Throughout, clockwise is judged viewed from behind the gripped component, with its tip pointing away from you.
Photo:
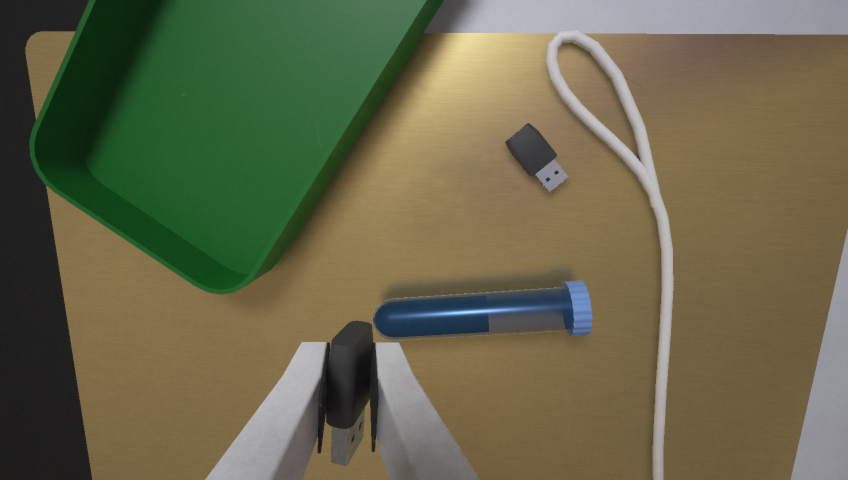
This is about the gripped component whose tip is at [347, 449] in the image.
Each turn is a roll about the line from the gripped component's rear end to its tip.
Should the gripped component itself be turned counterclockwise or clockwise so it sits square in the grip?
counterclockwise

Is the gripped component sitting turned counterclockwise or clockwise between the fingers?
clockwise
